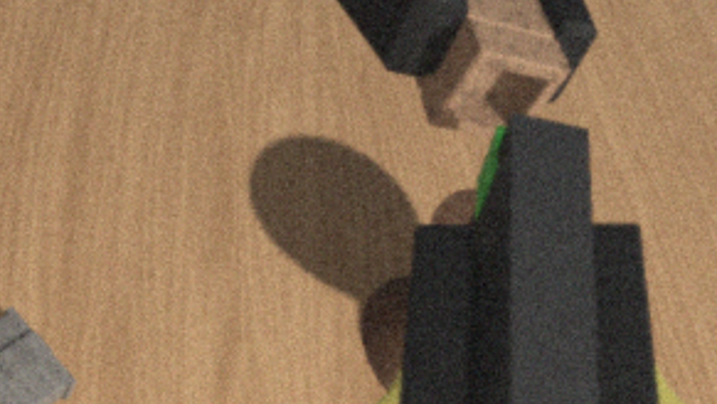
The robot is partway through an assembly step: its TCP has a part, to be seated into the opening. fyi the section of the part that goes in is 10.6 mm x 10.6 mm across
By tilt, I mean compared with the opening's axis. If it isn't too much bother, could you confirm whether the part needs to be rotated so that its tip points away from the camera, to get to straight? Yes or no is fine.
No

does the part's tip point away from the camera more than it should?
yes

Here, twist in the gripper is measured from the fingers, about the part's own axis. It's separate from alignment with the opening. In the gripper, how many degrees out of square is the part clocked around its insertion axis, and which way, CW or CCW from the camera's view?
17° CW

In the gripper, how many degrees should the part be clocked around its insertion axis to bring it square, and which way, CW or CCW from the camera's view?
17° CCW

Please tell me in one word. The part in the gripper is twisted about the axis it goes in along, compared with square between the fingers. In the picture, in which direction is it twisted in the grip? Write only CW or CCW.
CW

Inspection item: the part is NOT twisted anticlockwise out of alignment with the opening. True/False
False

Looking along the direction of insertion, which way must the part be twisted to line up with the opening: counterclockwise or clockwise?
clockwise

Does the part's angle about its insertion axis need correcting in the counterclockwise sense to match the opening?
No.

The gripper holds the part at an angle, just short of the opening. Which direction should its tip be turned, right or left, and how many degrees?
Left, 14 degrees

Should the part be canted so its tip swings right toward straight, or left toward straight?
Left
